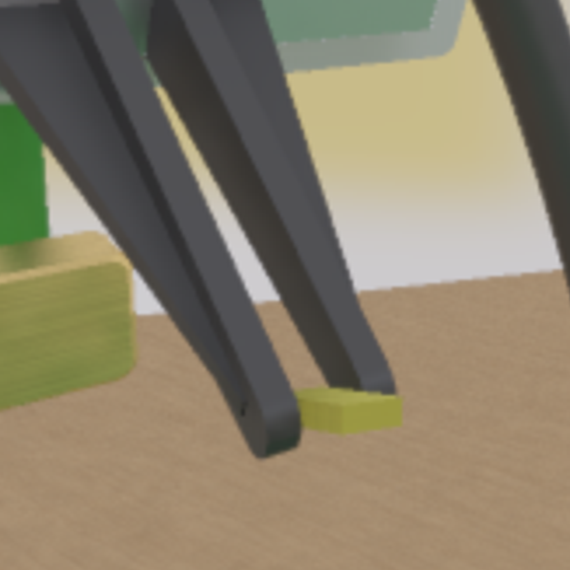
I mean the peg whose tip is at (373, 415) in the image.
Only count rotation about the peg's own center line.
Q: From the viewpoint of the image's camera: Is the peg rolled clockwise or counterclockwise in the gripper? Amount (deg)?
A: 10.7° clockwise
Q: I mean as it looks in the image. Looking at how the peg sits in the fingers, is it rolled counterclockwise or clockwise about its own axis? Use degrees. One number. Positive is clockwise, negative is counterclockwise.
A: 10.7
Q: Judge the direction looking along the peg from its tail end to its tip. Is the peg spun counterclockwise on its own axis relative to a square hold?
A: Yes
